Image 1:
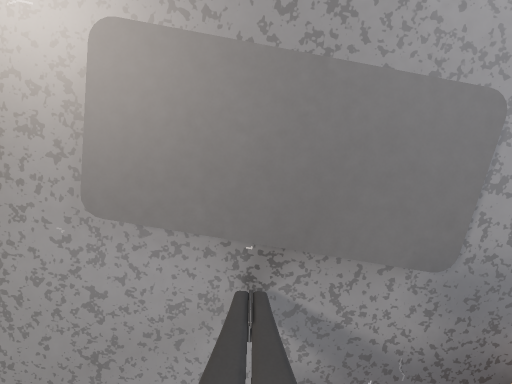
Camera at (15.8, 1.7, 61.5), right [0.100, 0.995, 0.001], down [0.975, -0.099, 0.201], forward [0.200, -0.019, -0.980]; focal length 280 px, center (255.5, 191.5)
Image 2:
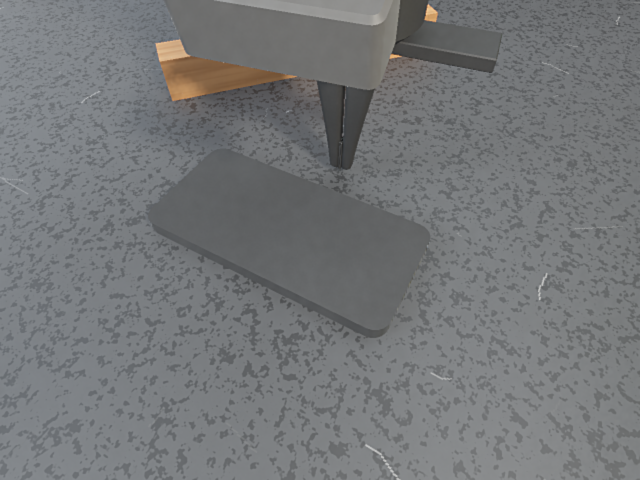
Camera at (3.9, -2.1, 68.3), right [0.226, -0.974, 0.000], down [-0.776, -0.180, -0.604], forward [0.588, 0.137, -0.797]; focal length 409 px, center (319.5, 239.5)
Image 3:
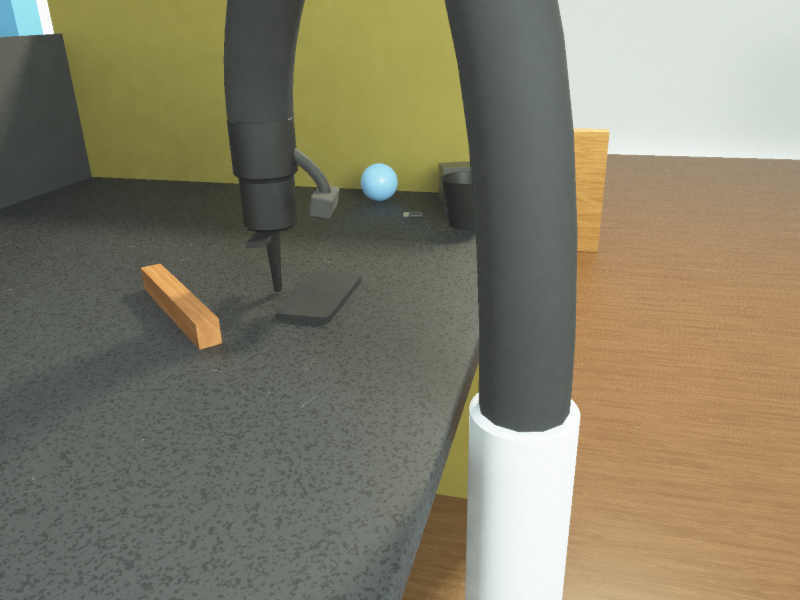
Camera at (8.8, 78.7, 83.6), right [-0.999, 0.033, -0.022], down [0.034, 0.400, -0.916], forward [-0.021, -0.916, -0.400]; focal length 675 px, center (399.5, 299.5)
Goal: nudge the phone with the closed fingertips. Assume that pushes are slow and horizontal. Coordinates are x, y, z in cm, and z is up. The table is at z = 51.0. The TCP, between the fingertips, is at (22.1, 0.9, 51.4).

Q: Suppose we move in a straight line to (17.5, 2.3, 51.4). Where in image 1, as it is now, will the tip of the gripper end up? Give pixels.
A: (276, 178)

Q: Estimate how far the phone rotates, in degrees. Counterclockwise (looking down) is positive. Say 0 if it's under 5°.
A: 0

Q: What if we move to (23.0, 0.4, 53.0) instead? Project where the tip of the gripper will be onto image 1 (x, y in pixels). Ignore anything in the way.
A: (240, 347)

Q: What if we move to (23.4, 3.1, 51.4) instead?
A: (309, 320)

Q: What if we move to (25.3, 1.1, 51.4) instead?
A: (264, 365)

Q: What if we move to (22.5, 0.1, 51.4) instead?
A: (232, 309)

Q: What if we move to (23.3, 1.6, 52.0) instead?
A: (274, 332)
